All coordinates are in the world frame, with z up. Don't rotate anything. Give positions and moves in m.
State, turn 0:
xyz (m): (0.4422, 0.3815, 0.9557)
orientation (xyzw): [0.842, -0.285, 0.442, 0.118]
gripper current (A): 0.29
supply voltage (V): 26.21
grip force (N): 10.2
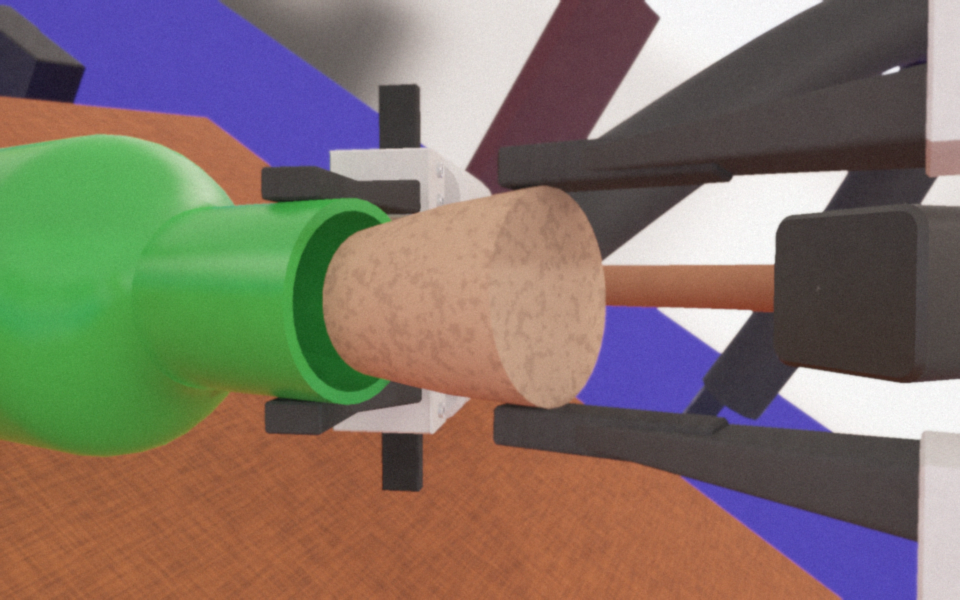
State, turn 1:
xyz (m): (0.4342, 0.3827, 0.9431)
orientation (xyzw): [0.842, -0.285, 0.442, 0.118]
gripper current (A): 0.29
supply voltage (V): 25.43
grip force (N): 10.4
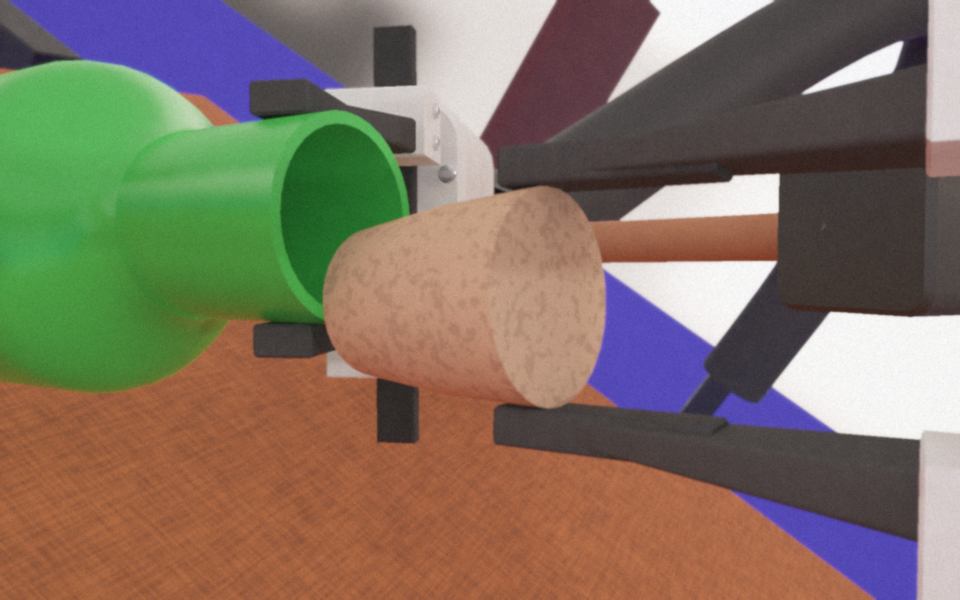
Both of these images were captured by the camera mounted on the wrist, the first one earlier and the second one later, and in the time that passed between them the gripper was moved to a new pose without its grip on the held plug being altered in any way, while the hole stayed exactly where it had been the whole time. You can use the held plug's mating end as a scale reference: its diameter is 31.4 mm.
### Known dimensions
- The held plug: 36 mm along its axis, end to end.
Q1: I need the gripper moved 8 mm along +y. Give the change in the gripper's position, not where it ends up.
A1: (0.0000, 0.0080, 0.0000)

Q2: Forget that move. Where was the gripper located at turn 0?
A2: (0.4422, 0.3815, 0.9557)
